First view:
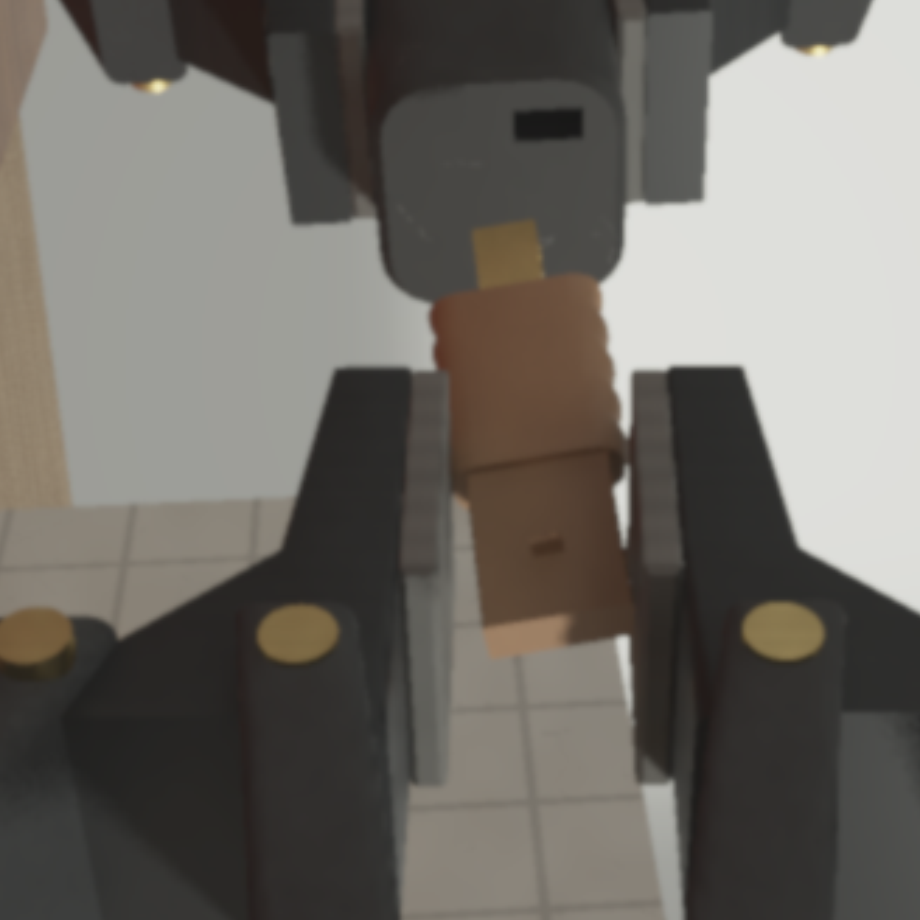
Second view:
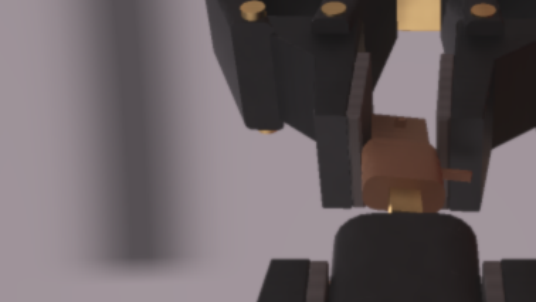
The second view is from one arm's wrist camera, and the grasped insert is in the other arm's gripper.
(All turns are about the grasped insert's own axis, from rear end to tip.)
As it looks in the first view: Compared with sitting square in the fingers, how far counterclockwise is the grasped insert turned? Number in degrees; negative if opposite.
7
